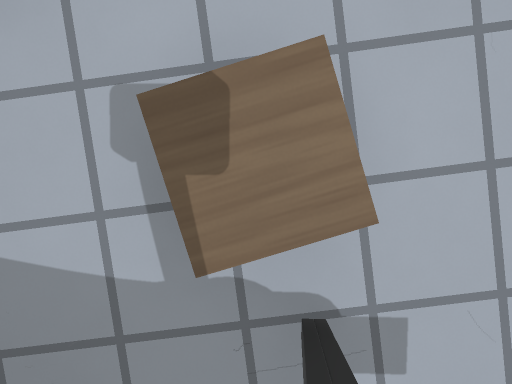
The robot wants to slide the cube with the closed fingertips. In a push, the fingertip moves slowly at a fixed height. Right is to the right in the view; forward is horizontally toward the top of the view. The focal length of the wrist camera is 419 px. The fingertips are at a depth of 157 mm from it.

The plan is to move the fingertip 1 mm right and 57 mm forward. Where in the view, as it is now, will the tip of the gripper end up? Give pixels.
(316, 173)

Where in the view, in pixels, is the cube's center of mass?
(259, 159)

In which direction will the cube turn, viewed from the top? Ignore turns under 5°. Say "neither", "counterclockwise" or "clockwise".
counterclockwise
